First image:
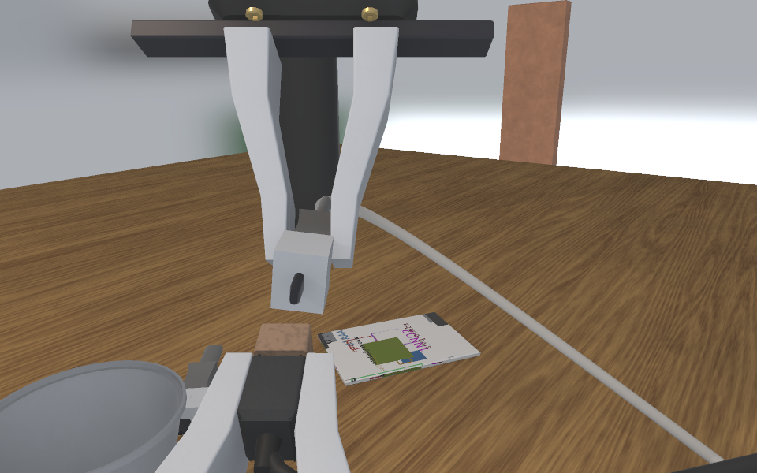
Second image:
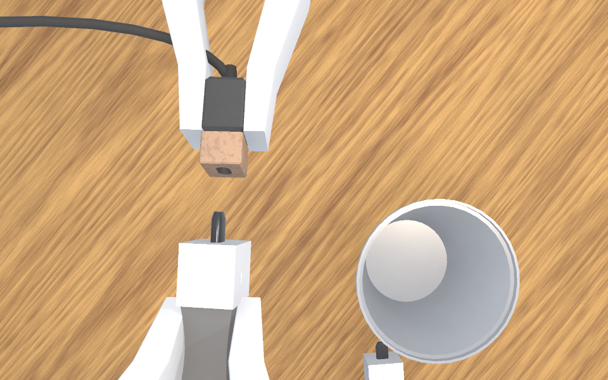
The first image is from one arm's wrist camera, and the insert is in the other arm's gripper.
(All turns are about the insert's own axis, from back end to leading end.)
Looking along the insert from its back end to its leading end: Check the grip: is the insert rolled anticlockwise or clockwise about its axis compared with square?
anticlockwise
